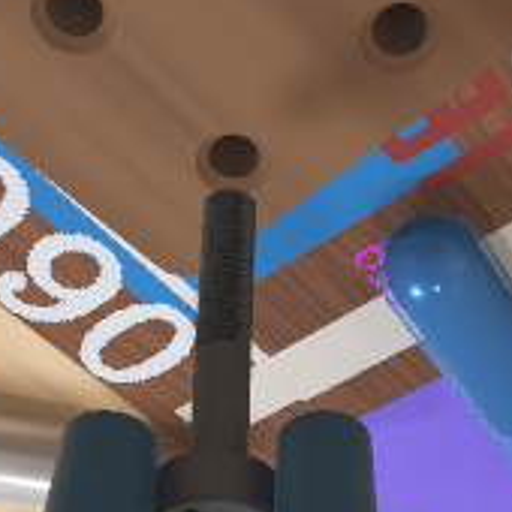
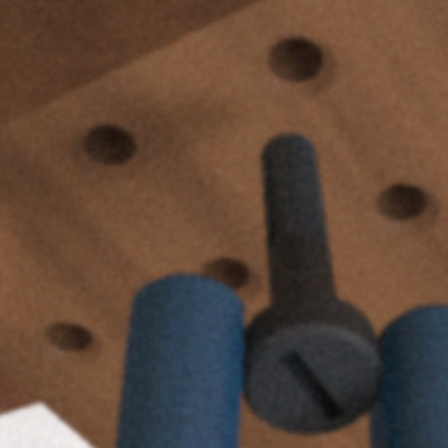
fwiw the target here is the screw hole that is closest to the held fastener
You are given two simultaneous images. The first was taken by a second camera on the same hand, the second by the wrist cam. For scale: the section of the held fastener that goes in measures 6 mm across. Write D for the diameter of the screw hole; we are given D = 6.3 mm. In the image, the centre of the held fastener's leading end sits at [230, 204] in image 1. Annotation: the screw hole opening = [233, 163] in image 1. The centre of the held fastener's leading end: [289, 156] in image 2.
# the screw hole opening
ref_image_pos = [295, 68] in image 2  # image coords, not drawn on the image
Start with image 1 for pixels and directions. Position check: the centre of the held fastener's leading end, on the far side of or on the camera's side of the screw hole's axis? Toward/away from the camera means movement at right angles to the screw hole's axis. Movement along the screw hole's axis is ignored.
Camera's side
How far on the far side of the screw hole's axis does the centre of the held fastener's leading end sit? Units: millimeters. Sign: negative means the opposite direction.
-2.6
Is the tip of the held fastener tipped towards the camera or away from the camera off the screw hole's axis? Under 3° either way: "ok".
Towards
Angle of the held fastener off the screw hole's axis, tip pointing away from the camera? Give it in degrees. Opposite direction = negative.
-14
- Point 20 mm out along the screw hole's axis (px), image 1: [226, 272]
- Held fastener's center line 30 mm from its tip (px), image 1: [218, 445]
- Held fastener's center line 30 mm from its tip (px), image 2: [306, 326]
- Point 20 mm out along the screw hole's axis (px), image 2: [294, 195]
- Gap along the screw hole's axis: 11.5 mm
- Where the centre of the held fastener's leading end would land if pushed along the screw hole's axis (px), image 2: [289, 86]
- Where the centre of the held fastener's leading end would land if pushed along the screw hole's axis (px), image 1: [233, 145]
